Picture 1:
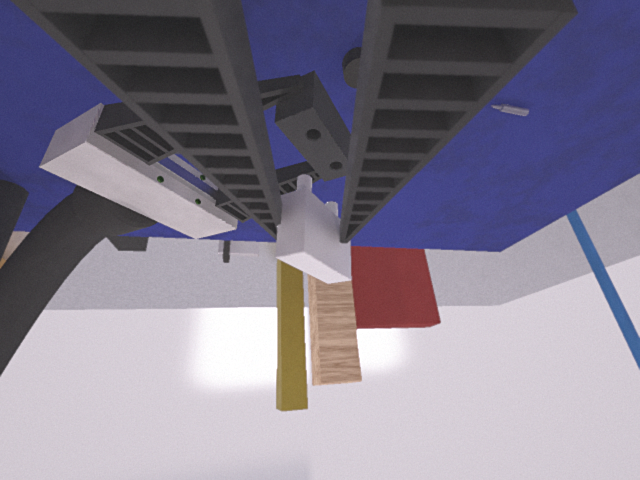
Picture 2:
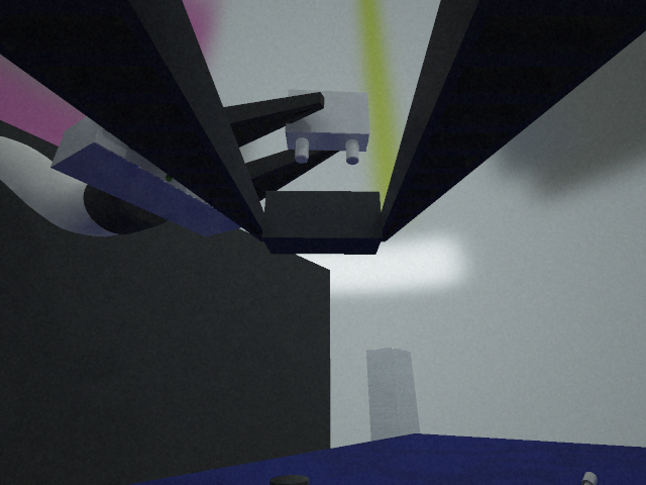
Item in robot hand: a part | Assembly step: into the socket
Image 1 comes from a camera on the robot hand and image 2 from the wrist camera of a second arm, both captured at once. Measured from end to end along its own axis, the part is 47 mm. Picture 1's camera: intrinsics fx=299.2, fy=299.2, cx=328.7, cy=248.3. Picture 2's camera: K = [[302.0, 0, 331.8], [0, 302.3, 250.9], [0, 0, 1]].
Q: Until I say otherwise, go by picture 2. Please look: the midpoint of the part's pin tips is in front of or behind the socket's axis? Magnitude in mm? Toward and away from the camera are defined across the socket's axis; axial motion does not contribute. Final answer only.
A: In front, 4 mm
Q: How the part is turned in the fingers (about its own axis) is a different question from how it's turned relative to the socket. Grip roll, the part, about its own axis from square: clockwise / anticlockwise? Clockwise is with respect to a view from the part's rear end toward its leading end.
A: Anticlockwise
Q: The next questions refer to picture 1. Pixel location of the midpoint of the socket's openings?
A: x=325, y=152
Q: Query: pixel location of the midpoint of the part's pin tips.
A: x=319, y=191
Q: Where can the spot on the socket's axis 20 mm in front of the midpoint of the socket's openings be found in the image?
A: x=325, y=179
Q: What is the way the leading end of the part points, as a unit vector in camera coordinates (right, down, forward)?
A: [0.00, -0.93, 0.38]
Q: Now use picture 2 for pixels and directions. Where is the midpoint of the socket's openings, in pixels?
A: x=327, y=204
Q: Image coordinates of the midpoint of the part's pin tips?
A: x=327, y=160
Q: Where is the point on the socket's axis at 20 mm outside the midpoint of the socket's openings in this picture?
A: x=328, y=175
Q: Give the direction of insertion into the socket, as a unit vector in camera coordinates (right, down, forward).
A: [0.00, 0.93, -0.36]
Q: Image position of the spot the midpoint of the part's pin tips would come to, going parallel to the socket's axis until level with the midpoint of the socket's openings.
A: x=326, y=201
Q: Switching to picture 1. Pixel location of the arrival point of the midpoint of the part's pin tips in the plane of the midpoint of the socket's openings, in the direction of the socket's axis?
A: x=320, y=153
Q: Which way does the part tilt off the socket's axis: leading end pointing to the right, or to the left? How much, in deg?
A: 0 degrees
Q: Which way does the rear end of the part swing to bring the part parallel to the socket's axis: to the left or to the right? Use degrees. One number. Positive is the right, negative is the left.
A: 0
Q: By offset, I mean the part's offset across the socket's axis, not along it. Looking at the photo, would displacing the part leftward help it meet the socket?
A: No
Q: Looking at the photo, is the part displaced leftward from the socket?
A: Yes
